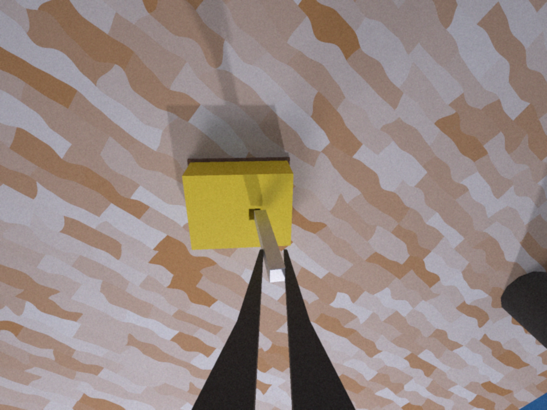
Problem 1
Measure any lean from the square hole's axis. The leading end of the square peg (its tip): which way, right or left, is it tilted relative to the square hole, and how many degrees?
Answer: Left, 4°

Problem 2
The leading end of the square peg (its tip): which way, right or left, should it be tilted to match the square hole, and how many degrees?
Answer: Right, 4°

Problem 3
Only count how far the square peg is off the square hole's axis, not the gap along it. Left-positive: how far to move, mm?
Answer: 3.9 mm

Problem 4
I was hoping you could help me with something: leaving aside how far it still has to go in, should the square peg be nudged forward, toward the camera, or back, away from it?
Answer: back
